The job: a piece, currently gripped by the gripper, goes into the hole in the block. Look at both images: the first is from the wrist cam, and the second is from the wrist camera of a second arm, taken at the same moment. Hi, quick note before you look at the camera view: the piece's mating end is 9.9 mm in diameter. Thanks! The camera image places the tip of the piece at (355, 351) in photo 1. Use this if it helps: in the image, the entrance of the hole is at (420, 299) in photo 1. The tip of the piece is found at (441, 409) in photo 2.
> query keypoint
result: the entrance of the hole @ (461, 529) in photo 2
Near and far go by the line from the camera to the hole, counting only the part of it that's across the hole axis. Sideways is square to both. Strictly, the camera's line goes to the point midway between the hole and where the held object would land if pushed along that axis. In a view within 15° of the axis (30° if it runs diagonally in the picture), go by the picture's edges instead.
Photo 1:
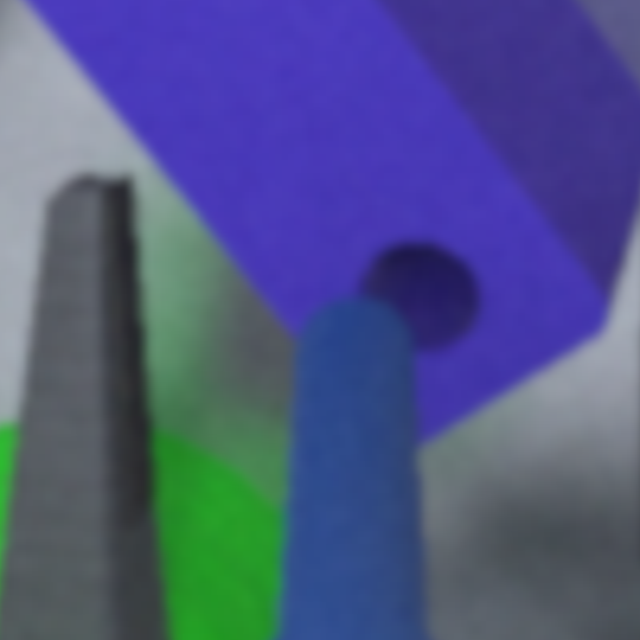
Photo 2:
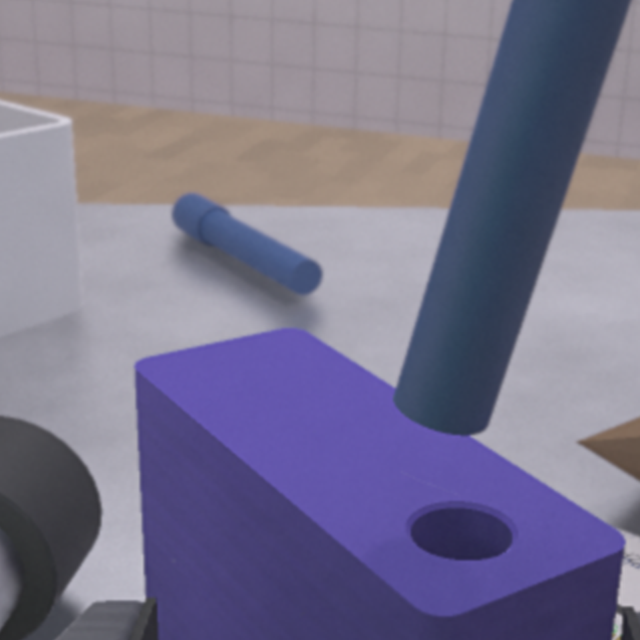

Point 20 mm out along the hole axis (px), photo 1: (371, 397)
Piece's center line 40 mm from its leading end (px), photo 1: (353, 603)
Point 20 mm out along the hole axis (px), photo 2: (474, 351)
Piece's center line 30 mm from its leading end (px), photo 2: (532, 121)
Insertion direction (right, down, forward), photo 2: [-0.05, 0.91, 0.40]
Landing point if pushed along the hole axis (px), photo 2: (433, 524)
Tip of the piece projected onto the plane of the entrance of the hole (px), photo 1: (388, 289)
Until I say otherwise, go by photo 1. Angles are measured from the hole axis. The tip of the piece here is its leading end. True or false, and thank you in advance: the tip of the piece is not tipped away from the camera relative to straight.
False
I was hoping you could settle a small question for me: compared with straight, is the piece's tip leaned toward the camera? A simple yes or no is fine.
No
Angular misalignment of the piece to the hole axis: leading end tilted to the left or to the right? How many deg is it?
Left, 11°
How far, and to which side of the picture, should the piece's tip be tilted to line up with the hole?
11° to the right
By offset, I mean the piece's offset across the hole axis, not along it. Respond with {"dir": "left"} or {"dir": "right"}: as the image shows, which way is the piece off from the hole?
{"dir": "left"}
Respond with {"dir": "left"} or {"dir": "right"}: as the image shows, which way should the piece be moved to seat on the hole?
{"dir": "right"}
